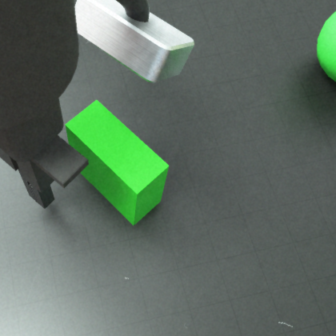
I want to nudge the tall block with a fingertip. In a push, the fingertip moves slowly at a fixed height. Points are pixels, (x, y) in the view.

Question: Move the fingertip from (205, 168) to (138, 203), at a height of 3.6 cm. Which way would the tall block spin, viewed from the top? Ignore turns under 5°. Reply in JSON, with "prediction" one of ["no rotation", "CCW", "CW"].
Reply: {"prediction": "CW"}
